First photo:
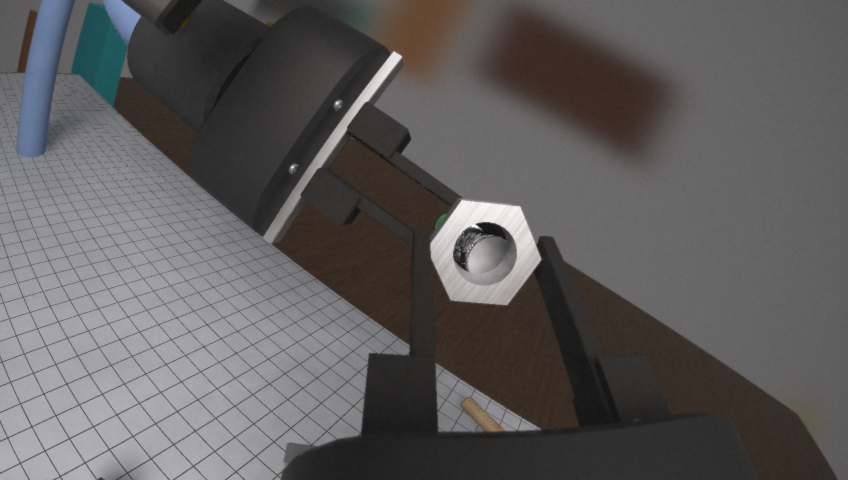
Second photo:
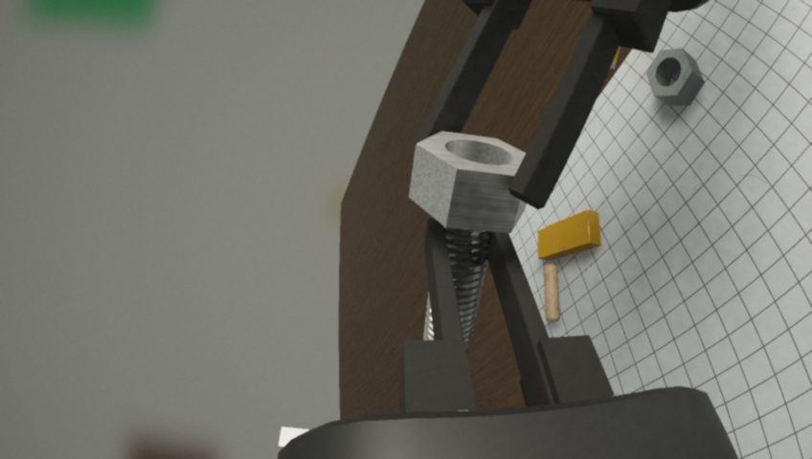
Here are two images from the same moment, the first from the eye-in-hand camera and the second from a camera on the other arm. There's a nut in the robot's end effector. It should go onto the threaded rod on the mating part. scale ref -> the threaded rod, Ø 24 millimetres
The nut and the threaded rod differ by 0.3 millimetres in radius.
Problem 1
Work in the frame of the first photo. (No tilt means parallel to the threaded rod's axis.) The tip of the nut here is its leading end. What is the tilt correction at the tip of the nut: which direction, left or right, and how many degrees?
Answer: Left, 4°

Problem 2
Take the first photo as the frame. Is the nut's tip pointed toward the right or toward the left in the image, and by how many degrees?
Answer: Toward the right, 4°

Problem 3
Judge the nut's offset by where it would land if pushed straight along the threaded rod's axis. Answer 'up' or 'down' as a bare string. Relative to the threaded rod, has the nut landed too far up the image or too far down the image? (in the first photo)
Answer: up

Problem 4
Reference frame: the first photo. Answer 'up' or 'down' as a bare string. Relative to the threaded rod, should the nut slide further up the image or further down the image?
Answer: down

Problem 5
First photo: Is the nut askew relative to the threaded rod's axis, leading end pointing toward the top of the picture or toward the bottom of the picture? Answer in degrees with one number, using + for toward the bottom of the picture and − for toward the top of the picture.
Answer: -1

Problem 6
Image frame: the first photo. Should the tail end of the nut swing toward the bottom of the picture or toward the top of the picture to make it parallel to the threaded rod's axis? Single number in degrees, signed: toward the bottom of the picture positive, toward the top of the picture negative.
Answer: -1
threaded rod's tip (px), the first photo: (491, 261)
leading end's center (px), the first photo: (478, 245)
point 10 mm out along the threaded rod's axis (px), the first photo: (497, 265)
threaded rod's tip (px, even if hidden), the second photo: (467, 209)
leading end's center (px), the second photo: (469, 203)
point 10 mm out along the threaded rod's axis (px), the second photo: (470, 186)
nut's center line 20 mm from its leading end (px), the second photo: (479, 152)
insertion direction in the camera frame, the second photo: [-0.06, 0.88, 0.47]
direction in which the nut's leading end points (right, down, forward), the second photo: [-0.12, 0.86, 0.50]
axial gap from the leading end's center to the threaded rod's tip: 7 mm
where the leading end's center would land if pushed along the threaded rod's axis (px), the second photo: (466, 221)
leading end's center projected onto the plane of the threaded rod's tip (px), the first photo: (475, 243)
